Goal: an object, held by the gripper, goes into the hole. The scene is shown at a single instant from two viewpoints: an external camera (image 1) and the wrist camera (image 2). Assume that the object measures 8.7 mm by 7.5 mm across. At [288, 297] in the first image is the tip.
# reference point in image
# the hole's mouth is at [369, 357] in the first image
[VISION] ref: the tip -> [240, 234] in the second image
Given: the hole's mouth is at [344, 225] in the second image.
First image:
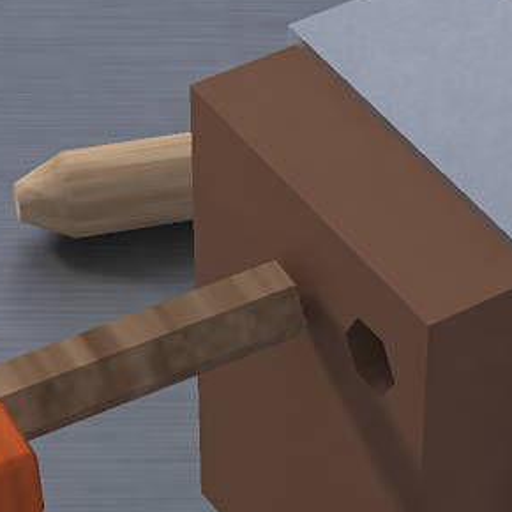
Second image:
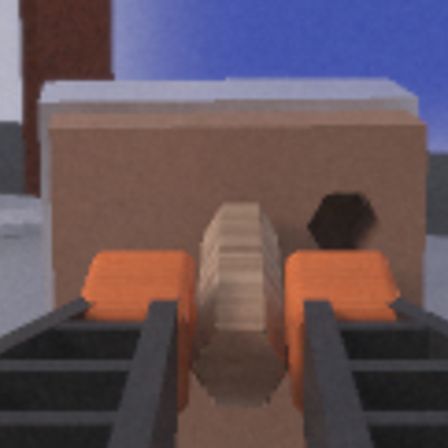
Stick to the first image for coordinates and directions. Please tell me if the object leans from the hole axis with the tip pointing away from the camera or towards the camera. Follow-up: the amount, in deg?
Towards, 5°
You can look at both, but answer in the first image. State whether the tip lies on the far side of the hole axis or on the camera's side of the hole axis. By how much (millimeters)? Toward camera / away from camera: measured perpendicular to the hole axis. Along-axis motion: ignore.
Far side, 8.7 mm
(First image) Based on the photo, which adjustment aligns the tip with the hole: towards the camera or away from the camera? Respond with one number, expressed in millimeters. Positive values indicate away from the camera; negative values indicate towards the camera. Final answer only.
-8.7
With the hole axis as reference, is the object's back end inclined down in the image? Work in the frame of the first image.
No
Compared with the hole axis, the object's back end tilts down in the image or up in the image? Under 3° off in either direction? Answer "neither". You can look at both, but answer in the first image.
neither
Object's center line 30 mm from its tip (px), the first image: [25, 398]
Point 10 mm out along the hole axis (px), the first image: [287, 394]
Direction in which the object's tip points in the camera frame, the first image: [0.86, -0.36, 0.37]
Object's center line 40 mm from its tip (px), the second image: [240, 335]
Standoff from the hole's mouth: 1.8 mm
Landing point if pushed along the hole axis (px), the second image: [239, 231]
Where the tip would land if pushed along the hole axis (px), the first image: [302, 291]
